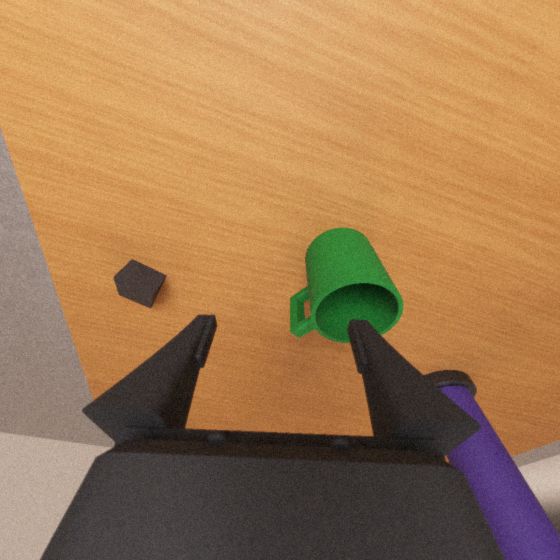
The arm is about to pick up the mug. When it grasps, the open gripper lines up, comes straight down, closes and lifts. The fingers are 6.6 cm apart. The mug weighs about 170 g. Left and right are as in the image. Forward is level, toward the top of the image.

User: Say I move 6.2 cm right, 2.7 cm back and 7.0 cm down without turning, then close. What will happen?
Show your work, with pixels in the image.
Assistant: Open fingertips: [320, 280] and [402, 283]
Their height above the table: 5.8 cm
Way in: a finger hits the mug at [323, 298].
Answer: A finger hits the mug on the way in.
